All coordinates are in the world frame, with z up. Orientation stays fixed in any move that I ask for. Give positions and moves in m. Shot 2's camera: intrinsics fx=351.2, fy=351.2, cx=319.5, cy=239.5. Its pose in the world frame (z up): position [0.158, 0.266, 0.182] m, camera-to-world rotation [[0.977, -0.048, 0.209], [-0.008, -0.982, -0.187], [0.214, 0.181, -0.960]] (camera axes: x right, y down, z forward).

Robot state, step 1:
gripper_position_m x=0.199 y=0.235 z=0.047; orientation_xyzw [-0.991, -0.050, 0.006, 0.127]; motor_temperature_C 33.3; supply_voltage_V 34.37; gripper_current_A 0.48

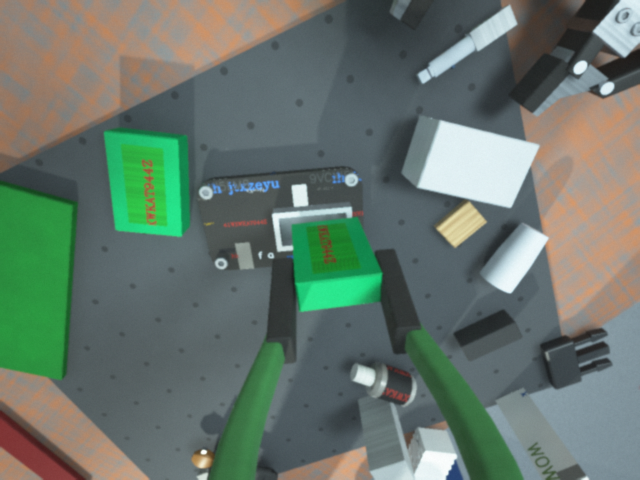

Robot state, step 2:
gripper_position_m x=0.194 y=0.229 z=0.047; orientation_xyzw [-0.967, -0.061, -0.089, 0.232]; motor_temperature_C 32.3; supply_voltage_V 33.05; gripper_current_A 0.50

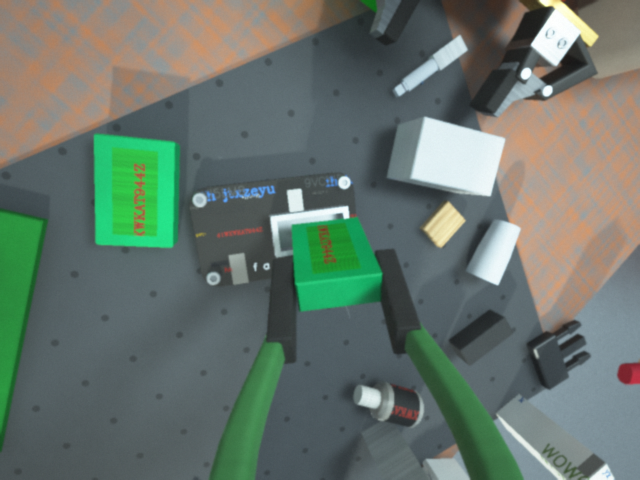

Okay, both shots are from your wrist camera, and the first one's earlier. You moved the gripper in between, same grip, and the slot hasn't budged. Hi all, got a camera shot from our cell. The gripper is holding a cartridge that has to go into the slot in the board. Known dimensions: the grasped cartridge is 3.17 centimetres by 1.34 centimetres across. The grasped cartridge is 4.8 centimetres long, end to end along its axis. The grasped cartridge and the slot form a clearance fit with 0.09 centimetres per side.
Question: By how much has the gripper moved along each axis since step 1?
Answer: x=-0.005 y=-0.006 z=0.000
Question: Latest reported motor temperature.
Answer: 32.3 C
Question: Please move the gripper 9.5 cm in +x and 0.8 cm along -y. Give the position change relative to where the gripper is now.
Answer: x=0.095 y=-0.008 z=0.000
